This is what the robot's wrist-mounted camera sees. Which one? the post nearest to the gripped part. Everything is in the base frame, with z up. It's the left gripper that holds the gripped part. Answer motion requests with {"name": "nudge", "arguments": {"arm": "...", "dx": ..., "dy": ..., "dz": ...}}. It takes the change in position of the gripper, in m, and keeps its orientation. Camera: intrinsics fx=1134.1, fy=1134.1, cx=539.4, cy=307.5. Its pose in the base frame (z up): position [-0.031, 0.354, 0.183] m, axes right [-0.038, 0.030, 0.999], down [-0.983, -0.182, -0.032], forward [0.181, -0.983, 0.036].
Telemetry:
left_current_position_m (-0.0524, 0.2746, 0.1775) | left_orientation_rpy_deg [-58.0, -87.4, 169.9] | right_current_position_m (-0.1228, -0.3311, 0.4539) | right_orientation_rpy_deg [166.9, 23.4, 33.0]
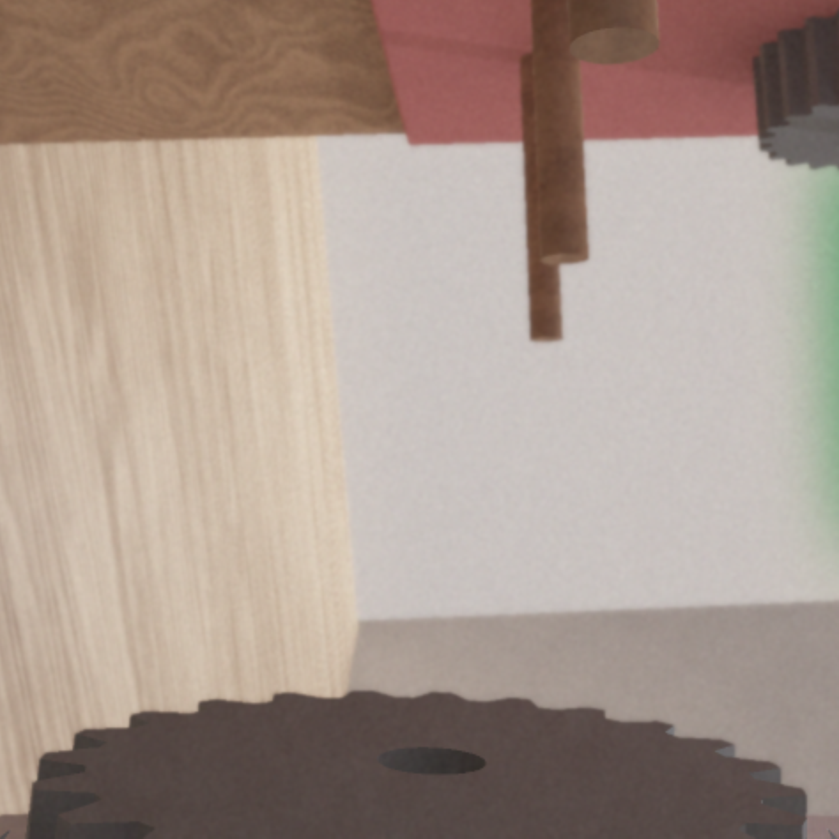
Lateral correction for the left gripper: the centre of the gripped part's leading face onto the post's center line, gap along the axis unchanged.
{"name": "nudge", "arguments": {"arm": "left", "dx": 0.0000, "dy": 0.0026, "dz": 0.0138}}

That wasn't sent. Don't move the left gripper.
{"name": "nudge", "arguments": {"arm": "left", "dx": 0.0000, "dy": 0.0000, "dz": 0.0000}}
